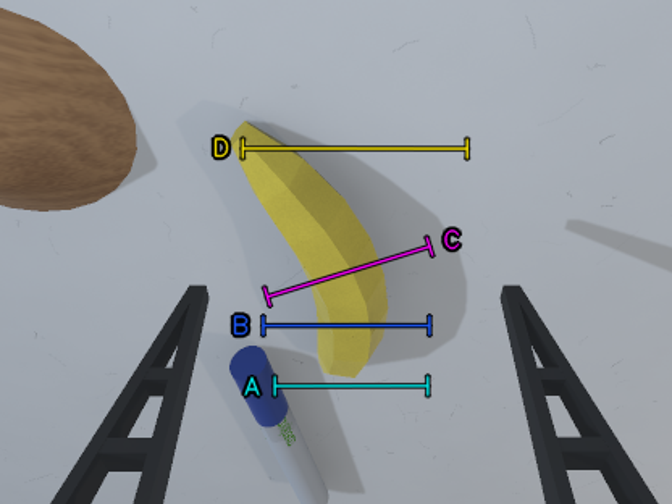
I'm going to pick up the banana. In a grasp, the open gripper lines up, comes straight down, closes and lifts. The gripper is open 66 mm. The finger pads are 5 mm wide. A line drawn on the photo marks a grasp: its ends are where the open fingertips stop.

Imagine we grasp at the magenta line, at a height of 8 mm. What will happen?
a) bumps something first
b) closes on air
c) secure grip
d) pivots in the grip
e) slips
c
